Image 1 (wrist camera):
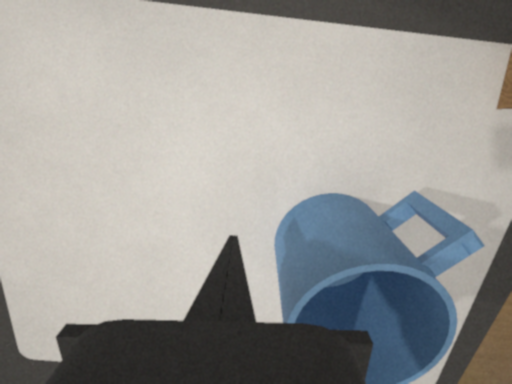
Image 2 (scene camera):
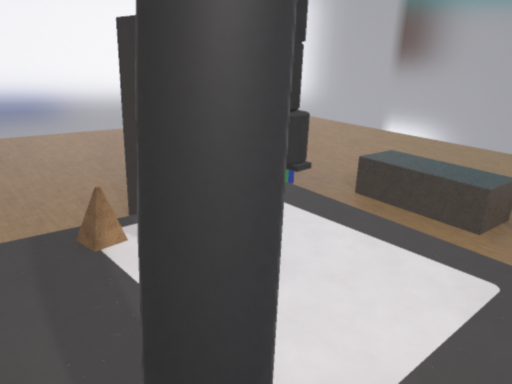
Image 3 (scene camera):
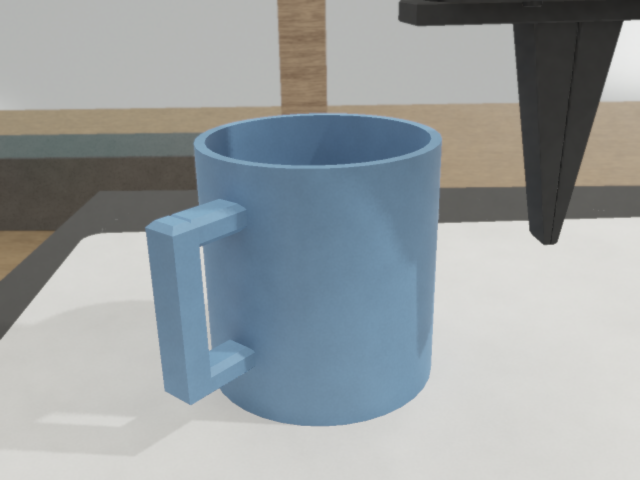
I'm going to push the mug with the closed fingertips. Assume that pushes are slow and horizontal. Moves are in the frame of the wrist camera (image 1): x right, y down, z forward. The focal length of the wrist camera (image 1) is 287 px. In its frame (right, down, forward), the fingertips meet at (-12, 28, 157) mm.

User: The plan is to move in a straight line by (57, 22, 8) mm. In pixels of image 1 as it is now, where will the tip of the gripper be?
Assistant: (333, 279)

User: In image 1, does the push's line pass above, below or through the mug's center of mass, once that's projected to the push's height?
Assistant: Through it

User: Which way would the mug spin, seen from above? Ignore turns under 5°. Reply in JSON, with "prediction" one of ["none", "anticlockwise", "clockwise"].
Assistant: {"prediction": "none"}
